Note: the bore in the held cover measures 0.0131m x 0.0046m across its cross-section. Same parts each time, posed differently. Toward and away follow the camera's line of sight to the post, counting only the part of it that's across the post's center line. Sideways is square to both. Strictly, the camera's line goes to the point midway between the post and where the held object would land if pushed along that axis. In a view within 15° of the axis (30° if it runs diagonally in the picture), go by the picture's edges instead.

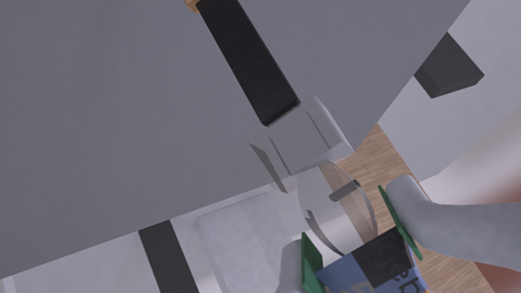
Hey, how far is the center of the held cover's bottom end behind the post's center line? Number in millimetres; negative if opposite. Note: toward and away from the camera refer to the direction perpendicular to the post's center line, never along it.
0.0
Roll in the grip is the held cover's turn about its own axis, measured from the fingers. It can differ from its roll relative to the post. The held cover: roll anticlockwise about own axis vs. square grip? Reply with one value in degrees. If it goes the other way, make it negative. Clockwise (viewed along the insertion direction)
0
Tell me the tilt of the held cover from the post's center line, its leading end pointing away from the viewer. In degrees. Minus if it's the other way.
0
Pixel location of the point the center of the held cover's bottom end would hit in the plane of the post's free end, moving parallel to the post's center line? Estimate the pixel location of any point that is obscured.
[282, 115]
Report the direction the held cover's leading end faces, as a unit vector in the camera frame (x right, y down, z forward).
[-0.45, -0.81, 0.38]
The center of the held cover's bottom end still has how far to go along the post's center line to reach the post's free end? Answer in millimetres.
3.2 mm

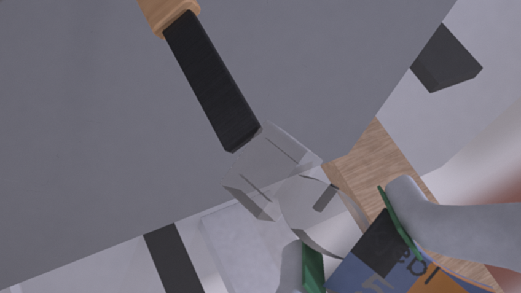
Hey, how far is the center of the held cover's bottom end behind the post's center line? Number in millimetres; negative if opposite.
0.0
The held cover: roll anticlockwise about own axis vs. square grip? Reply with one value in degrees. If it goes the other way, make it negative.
2
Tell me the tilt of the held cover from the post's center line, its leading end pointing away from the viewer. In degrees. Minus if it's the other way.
7
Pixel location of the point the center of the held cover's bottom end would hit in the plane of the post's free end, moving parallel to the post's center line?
[245, 142]
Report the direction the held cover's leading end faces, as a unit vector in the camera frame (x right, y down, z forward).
[-0.69, -0.57, 0.44]
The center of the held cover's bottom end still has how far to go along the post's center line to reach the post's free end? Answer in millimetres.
5.1 mm

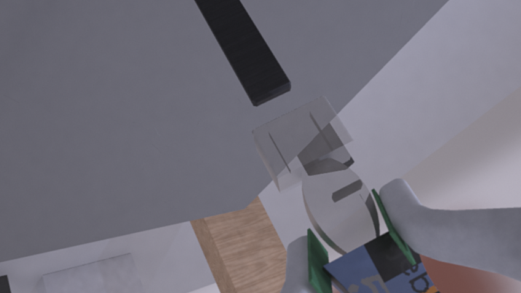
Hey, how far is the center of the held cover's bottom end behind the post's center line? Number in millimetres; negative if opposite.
0.1
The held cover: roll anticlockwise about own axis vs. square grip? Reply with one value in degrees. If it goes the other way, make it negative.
-21
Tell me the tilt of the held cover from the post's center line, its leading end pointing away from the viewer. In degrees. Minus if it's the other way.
0
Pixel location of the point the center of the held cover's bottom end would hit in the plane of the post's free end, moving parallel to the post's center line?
[273, 96]
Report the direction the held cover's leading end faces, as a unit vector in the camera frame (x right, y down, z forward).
[-0.45, -0.81, 0.38]
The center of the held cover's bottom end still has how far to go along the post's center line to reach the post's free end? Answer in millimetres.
10.0 mm

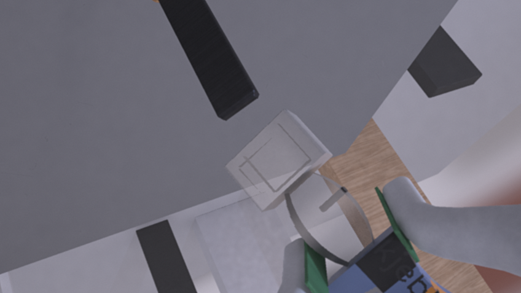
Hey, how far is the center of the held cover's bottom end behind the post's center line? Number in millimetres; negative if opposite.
4.3
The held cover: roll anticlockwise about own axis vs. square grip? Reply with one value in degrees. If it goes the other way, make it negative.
-1
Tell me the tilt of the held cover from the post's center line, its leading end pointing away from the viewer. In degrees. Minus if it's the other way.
-9
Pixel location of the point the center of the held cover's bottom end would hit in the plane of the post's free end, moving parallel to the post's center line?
[246, 113]
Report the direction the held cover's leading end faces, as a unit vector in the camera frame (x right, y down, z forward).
[-0.64, -0.73, 0.22]
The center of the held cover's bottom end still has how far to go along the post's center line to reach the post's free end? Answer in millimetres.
9.4 mm

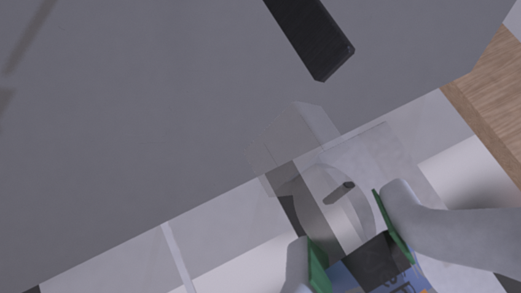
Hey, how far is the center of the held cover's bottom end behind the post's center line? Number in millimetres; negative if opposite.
9.7
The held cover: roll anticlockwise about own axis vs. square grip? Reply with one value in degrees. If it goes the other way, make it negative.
17
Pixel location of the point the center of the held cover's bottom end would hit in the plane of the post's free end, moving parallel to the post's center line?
[278, 123]
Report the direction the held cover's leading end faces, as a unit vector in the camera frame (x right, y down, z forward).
[-0.48, -0.79, 0.38]
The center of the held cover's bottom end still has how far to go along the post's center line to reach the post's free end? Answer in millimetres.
1.7 mm

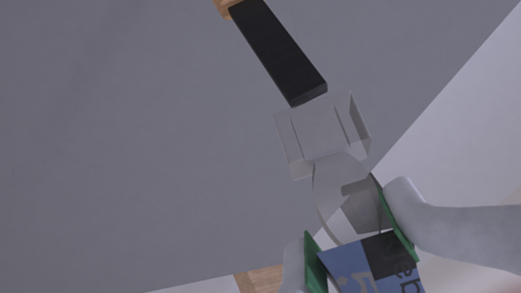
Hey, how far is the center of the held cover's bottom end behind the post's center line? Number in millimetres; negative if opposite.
-2.0
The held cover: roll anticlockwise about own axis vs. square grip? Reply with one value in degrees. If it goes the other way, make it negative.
-19
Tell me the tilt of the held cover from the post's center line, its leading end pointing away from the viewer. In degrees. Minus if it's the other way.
-5
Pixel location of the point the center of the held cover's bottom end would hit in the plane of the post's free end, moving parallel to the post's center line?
[302, 98]
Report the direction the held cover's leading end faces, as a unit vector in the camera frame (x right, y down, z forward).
[-0.27, -0.86, 0.43]
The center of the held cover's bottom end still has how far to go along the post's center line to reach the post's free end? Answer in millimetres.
6.3 mm

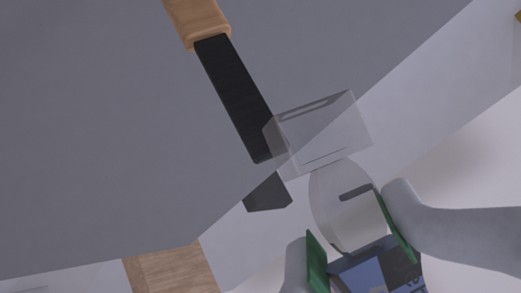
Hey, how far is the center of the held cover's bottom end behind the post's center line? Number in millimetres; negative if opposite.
-23.6
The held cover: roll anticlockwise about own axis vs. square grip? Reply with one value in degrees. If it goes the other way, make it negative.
-30
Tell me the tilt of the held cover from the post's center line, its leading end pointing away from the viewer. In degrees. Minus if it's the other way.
-16
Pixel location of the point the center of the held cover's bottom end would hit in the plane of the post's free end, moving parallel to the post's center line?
[300, 102]
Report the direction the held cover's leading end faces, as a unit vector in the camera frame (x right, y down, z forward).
[-0.38, -0.92, 0.09]
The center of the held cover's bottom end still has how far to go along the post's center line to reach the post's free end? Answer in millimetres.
2.4 mm

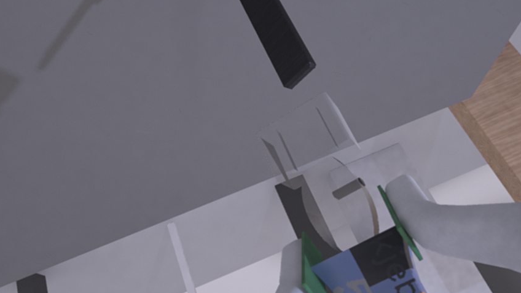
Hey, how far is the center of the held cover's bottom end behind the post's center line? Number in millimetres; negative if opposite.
-11.4
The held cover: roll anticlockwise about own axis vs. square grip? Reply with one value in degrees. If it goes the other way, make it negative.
0
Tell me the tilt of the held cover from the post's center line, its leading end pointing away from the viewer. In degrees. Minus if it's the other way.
-1
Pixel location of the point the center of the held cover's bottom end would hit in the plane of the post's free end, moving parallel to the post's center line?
[272, 71]
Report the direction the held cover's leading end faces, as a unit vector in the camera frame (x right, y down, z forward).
[-0.37, -0.83, 0.41]
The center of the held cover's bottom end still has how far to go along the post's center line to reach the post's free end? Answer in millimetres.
19.0 mm
